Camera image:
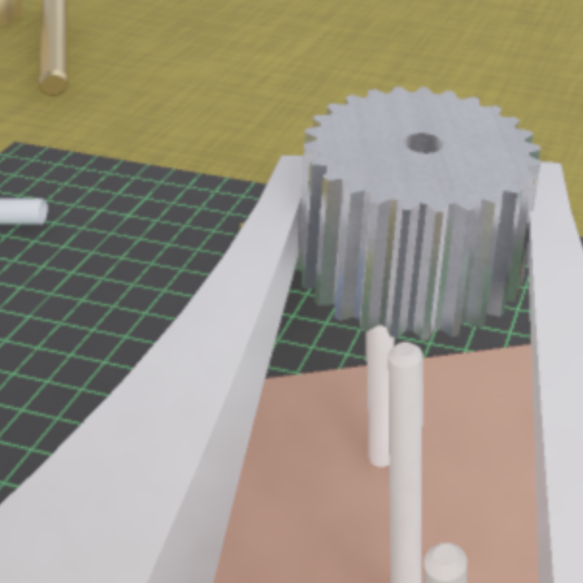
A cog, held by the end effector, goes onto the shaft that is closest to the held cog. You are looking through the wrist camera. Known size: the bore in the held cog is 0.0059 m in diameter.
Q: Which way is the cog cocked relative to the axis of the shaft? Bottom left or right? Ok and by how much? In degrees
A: Left, 5°
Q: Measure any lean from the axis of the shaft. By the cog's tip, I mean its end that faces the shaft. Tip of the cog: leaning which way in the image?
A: Left
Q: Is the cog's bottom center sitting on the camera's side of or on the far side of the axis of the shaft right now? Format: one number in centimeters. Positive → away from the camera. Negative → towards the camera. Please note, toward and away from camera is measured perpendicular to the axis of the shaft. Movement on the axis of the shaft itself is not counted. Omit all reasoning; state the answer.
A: -0.07
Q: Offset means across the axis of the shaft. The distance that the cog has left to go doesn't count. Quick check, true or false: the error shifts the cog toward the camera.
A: True
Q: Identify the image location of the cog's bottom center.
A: (411, 261)
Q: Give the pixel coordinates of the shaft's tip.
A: (404, 349)
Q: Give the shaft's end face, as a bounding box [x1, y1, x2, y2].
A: [395, 342, 414, 356]
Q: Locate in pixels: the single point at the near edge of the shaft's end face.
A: (404, 356)
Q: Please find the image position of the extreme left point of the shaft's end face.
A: (395, 349)
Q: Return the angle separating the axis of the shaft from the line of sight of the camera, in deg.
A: 49°
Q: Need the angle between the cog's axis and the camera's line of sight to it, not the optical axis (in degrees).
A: 54°
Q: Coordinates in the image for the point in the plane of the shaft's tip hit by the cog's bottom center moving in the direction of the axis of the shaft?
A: (411, 352)
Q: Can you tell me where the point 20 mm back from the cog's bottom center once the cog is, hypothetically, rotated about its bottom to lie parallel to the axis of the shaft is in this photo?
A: (411, 149)
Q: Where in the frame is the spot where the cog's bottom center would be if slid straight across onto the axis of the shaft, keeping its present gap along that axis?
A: (404, 258)
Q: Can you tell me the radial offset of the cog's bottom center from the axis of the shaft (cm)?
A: 0.13 cm
